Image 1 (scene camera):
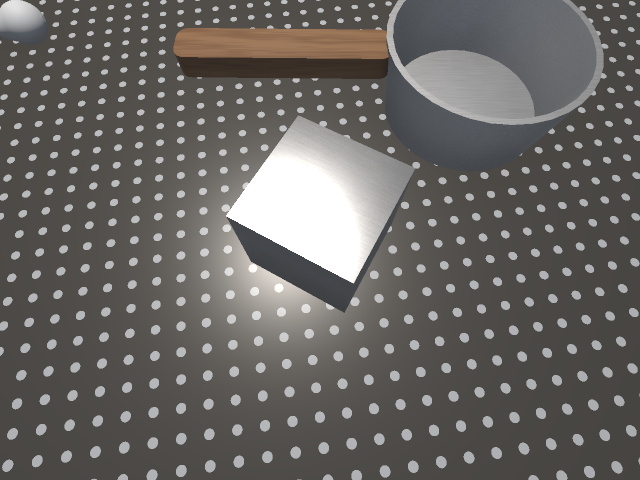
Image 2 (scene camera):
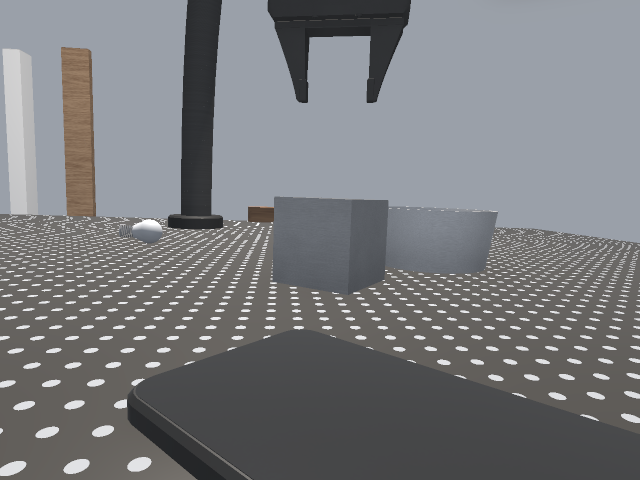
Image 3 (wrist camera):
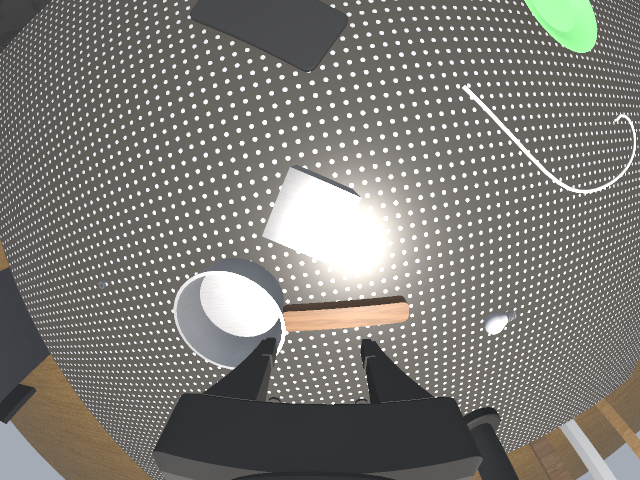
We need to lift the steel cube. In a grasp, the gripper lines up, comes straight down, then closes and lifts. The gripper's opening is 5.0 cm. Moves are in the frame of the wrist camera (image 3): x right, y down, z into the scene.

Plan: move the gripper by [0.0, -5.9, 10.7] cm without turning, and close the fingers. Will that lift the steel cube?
No

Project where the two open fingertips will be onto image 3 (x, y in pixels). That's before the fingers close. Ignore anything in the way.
[292, 243] and [345, 244]

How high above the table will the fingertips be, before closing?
1.9 cm

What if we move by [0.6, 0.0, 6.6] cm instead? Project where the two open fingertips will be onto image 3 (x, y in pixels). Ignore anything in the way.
[296, 316] and [357, 317]

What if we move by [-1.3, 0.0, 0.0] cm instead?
[255, 343] and [339, 346]

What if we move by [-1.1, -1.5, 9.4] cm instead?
[279, 292] and [335, 293]

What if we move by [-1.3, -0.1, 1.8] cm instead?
[261, 333] and [337, 336]

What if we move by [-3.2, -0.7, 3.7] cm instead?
[240, 315] and [309, 318]

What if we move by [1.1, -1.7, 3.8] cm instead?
[298, 303] and [369, 303]

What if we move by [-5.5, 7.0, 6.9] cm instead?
[231, 385] and [285, 389]

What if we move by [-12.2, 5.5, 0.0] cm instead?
[125, 394] and [180, 408]
